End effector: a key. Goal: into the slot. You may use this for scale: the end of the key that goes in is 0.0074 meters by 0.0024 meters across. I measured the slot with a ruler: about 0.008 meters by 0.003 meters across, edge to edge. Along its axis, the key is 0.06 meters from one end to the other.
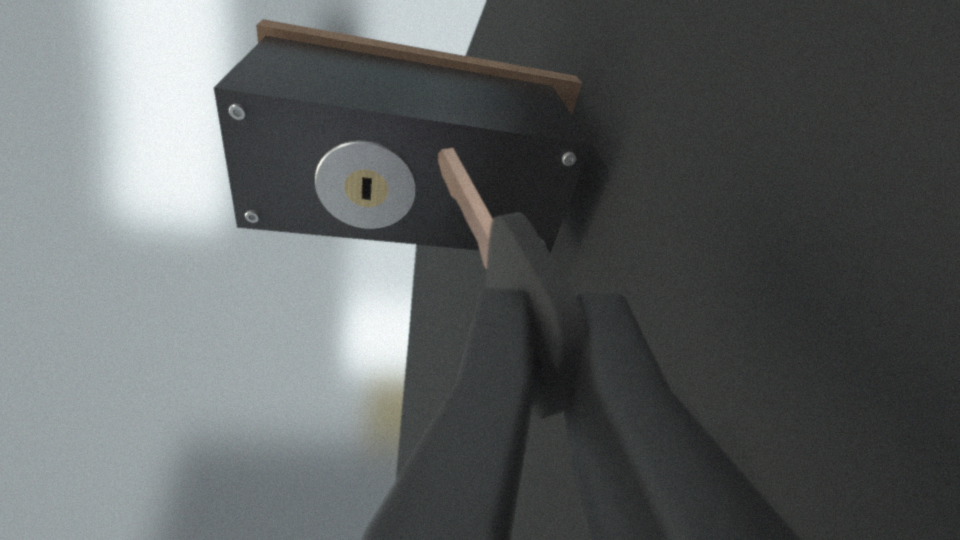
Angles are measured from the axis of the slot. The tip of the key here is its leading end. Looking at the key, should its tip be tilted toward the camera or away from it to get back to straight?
away
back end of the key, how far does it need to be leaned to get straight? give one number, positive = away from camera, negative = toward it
-4°
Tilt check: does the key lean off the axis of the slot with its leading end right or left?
left
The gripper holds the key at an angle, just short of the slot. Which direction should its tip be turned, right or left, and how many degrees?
Right, 14 degrees
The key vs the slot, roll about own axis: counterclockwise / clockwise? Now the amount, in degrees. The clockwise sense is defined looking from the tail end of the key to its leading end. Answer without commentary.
10° counterclockwise
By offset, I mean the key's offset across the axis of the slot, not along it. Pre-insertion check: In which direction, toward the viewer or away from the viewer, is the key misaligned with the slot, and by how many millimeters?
Toward the viewer, 29.9 mm
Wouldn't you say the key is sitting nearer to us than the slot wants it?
Yes
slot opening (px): (366,188)
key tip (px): (443,156)
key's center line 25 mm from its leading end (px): (479,226)
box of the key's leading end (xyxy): [438, 151, 449, 161]
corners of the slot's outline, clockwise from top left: (362,176), (372,178), (370,200), (361,199)
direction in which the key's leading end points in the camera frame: [-0.32, -0.69, 0.65]
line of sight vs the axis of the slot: 31°
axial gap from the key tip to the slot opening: 33.4 mm
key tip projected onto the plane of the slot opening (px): (438,102)
